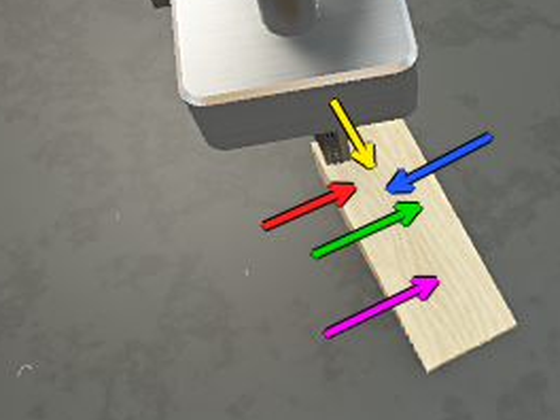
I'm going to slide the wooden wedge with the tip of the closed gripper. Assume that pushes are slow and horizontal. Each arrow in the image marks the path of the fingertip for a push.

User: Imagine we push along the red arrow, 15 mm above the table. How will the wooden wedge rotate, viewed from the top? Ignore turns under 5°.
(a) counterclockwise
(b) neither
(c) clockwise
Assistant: c
